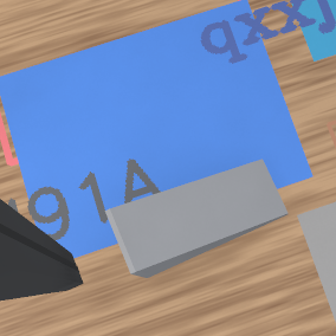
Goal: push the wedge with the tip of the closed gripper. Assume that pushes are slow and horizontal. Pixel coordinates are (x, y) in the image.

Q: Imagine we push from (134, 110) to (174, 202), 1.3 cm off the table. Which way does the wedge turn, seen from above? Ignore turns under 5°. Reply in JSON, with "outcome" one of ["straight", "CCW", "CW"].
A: {"outcome": "straight"}
